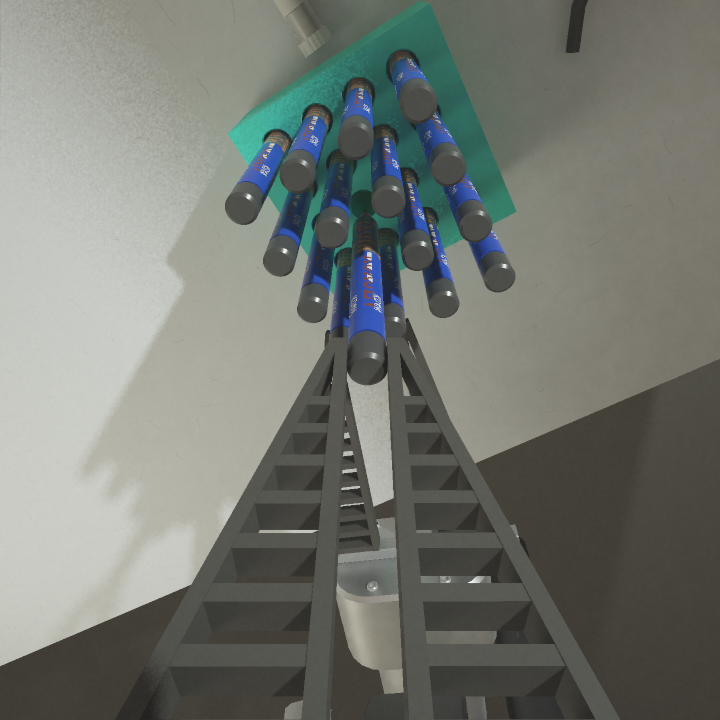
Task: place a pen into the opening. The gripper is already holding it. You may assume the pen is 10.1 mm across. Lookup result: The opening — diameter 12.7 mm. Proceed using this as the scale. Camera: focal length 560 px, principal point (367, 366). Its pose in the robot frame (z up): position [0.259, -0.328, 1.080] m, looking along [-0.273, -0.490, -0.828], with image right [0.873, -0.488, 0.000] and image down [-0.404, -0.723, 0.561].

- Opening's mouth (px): (364, 204)
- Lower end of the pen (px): (365, 210)
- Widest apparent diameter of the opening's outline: 29 px
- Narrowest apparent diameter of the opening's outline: 28 px
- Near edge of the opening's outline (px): (364, 190)
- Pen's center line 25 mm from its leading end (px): (365, 232)
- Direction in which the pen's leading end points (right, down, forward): [-0.01, -0.56, 0.83]
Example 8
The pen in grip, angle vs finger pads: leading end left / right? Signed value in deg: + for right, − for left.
0
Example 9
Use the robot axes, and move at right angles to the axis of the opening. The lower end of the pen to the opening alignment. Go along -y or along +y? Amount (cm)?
0.1 cm -y
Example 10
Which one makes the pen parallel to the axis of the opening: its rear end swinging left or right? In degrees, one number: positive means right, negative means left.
0
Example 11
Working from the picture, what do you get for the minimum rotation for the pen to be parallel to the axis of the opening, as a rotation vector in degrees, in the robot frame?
[0, 0, 0]
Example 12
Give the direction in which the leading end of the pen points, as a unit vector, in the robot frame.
[-0.01, 0.00, -1.00]
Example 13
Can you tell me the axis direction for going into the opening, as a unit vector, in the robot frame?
[0.00, 0.00, -1.00]
